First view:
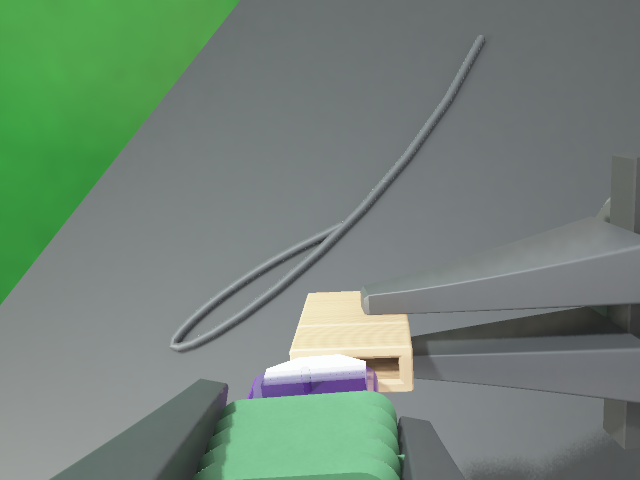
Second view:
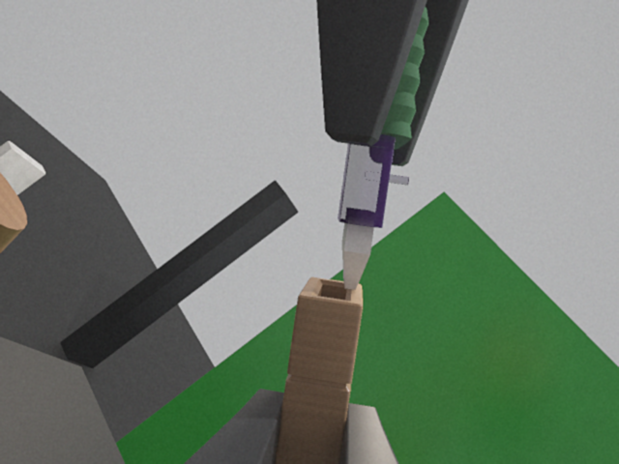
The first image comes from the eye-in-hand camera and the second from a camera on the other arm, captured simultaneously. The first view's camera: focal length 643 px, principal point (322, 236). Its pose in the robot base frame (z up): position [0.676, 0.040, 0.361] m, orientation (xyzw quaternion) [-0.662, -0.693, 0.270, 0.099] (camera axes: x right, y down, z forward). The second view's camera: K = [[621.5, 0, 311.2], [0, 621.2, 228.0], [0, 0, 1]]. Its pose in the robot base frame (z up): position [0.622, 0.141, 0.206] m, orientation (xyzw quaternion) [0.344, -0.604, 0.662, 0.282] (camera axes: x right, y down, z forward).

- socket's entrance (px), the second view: (333, 288)
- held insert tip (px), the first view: (319, 360)
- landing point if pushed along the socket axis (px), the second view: (349, 286)

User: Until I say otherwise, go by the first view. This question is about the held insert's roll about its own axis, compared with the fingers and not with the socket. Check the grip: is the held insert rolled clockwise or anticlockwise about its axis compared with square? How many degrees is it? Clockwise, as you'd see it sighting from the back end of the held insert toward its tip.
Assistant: anticlockwise, 16°
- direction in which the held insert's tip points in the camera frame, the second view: [-0.14, 0.99, 0.05]
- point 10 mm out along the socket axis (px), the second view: (340, 242)
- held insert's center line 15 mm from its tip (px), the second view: (358, 220)
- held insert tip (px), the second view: (349, 285)
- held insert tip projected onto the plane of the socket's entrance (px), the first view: (319, 359)
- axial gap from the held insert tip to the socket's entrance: 0 mm
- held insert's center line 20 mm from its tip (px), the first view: (312, 398)

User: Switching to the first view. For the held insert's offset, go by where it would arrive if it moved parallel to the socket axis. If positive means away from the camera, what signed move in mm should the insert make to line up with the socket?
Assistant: +2 mm

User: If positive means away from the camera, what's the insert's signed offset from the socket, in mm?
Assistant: -2 mm

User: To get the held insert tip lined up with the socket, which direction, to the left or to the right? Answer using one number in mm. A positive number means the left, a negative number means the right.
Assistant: -8

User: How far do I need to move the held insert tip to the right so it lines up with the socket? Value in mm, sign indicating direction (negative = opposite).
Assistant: 8
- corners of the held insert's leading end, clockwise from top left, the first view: (299, 357), (339, 354), (340, 363), (300, 366)
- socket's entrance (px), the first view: (351, 371)

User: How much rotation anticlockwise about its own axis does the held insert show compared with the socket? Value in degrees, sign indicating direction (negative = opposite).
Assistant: 3

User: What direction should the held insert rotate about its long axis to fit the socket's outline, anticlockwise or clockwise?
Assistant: clockwise
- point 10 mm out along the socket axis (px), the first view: (350, 389)

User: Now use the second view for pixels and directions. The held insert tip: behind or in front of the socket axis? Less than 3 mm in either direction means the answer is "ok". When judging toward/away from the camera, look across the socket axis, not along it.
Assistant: behind

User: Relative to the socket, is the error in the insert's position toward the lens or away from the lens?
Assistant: Away from the lens

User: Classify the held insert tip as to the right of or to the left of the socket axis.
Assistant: right

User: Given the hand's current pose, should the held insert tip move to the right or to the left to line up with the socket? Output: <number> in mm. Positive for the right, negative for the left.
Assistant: -3
